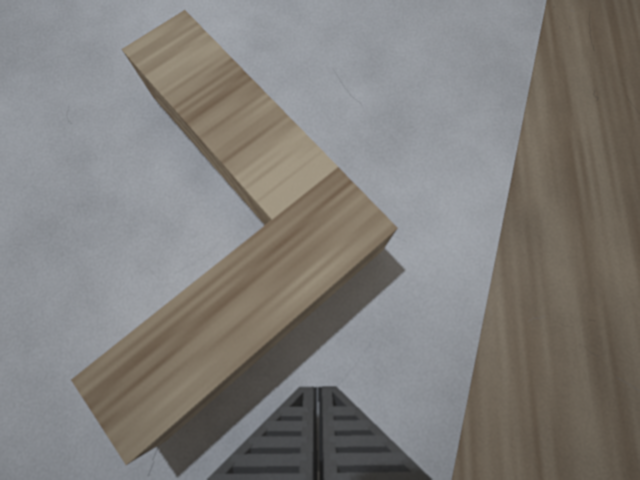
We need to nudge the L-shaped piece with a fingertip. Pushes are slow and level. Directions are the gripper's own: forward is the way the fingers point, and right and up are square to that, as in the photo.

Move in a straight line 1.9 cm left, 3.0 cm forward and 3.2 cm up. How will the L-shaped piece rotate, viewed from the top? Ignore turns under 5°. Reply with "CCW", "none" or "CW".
none

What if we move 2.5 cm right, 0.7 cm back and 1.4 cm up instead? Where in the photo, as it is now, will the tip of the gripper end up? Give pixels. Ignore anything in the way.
(427, 379)

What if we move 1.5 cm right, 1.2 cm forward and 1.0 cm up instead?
(371, 335)
